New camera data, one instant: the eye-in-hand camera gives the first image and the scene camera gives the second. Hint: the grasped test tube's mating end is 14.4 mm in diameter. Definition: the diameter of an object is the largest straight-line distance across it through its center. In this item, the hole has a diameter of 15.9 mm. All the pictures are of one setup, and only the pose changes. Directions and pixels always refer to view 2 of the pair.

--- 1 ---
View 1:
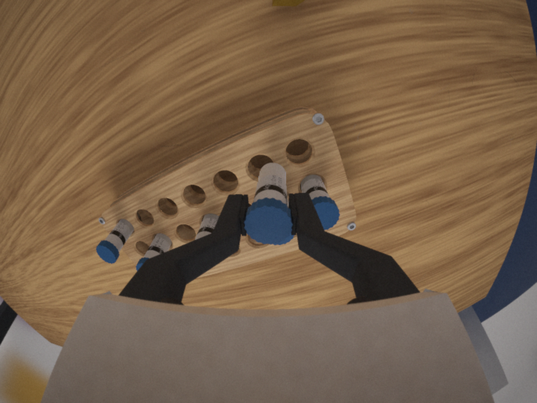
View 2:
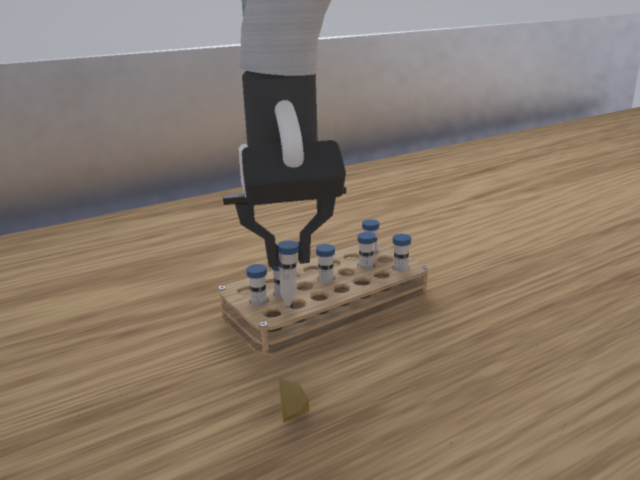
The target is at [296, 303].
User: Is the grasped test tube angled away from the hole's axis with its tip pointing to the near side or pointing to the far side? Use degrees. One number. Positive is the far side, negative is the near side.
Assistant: -0.4
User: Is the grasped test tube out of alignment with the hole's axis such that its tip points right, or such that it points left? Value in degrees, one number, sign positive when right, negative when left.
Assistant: -2.7
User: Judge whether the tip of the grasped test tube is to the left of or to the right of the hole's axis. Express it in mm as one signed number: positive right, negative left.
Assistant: -7.2
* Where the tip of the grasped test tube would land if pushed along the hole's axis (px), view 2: [288, 305]

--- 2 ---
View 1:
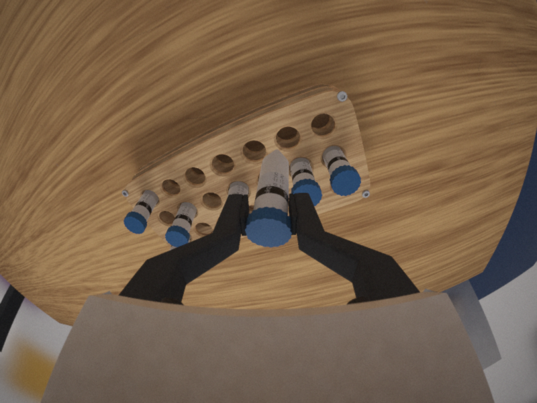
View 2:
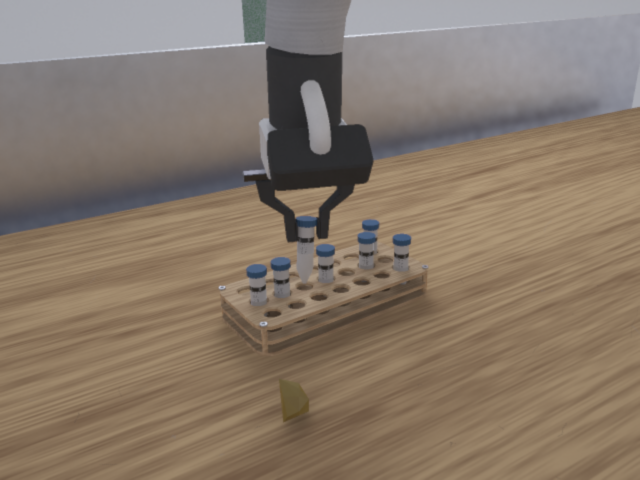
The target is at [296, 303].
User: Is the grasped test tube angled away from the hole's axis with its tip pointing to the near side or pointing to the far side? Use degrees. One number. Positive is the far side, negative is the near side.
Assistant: -6.6
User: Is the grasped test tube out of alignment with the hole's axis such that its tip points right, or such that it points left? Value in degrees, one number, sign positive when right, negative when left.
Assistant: -3.8
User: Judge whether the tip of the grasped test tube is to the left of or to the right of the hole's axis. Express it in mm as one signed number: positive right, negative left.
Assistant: 7.9
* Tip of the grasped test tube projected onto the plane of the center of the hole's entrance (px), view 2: [305, 302]

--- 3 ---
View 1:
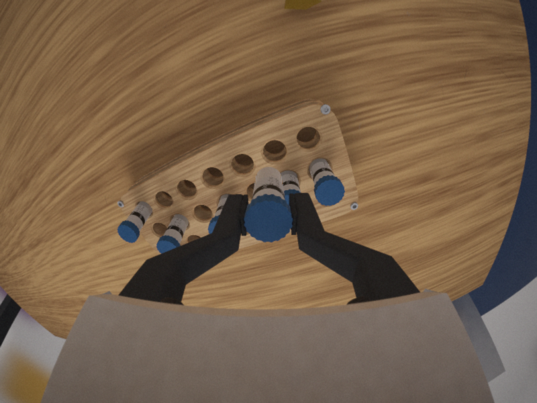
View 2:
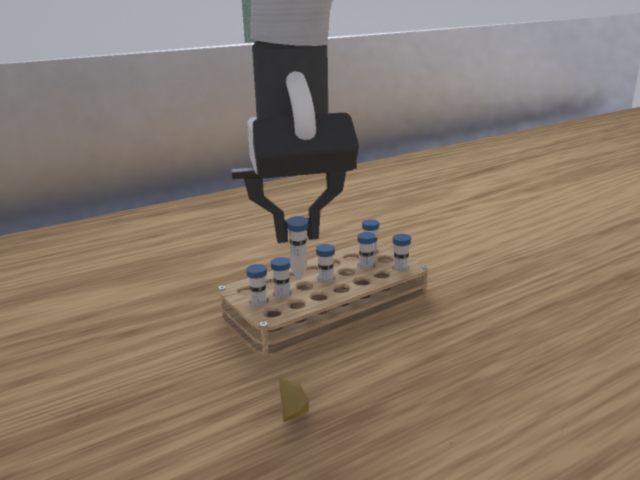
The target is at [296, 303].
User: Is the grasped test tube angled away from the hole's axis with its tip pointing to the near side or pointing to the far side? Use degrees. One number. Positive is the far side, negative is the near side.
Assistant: 6.9
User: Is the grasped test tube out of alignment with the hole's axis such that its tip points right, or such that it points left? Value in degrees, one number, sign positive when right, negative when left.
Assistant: -0.8
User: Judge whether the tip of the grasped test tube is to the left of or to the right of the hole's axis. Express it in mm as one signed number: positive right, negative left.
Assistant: 3.3
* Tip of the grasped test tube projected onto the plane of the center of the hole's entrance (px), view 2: [299, 300]

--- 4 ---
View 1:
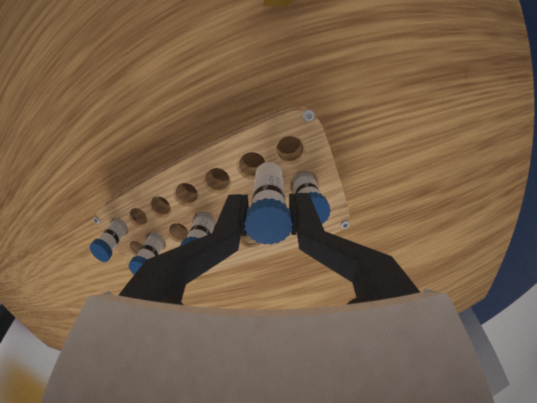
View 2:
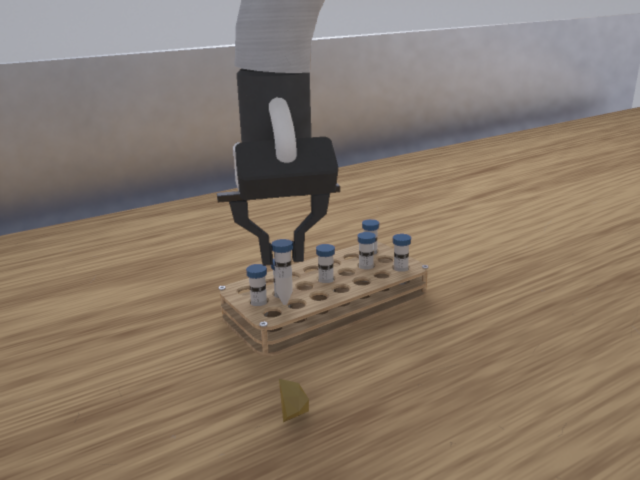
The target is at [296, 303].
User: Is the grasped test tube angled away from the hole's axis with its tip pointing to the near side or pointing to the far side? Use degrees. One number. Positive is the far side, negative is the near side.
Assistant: -2.1
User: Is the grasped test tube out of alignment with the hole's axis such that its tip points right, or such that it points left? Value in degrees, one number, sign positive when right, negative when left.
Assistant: -0.2
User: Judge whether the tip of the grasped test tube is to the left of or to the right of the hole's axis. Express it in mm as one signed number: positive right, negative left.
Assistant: -9.8
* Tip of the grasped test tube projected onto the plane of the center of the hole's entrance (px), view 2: [285, 305]

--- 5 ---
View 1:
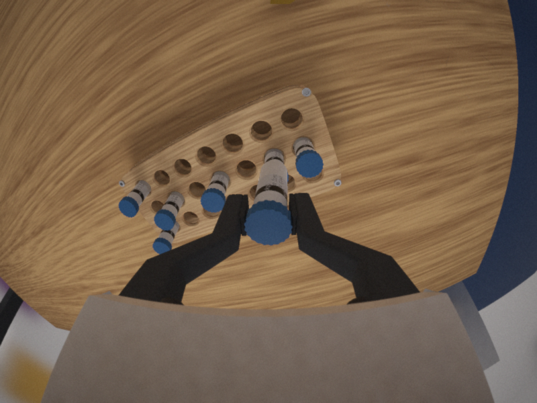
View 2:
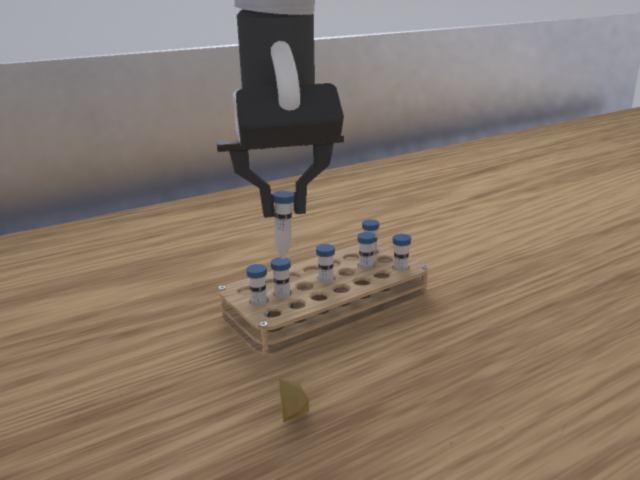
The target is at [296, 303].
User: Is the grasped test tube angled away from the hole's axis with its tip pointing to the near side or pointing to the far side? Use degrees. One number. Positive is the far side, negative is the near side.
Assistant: -0.5
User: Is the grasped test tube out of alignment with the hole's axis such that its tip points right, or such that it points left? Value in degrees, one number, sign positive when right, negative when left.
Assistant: -3.5
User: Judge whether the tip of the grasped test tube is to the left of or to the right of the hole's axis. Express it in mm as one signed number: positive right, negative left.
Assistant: -9.7
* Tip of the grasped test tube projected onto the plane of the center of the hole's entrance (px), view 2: [285, 301]

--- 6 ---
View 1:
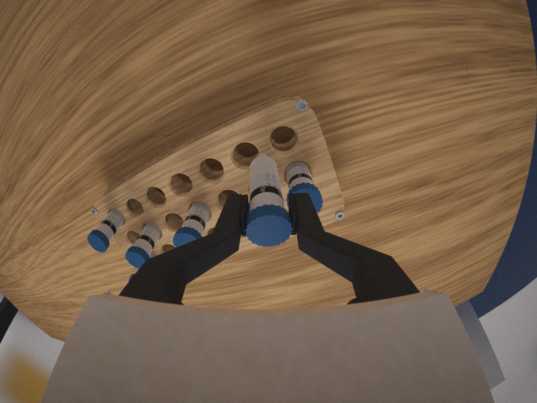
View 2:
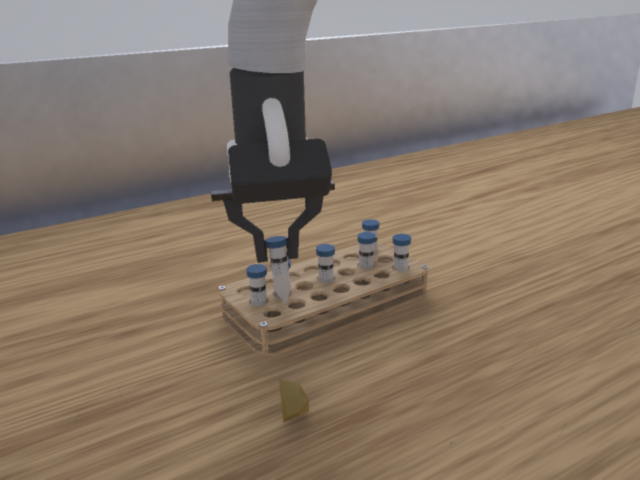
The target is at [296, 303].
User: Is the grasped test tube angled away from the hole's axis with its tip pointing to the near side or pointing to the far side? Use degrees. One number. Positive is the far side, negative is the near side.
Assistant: -7.1
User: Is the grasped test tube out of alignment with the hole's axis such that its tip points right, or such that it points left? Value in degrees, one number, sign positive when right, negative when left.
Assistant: 4.9
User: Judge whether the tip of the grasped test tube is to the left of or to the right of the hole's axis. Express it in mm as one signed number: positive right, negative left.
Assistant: -9.8
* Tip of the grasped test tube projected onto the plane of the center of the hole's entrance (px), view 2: [285, 305]
